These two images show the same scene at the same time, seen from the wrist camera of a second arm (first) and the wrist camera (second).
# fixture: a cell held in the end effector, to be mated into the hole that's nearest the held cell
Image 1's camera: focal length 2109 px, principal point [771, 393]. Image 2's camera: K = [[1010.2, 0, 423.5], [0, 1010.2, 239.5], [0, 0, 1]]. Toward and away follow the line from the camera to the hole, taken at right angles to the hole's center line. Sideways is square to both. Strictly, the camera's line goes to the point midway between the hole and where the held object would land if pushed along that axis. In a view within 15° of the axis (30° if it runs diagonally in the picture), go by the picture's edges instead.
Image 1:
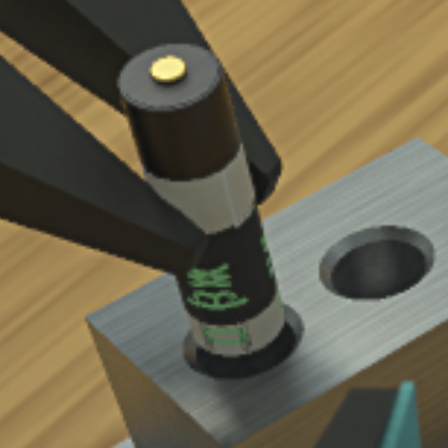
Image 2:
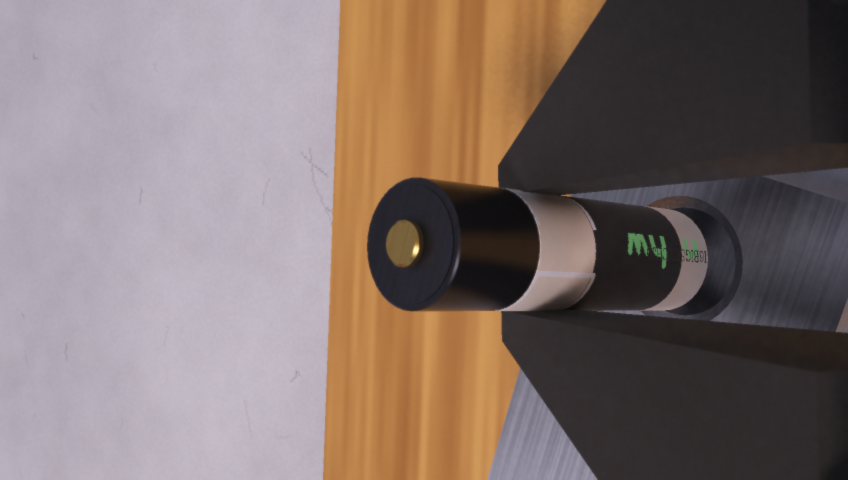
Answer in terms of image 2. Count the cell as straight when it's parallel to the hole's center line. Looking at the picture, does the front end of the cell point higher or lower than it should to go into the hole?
lower
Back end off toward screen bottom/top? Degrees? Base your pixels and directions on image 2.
Toward screen top, 4°
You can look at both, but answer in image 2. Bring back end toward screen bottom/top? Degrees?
Toward screen bottom, 4°
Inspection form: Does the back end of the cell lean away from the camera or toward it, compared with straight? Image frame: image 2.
The back end leans 6° away from the camera.
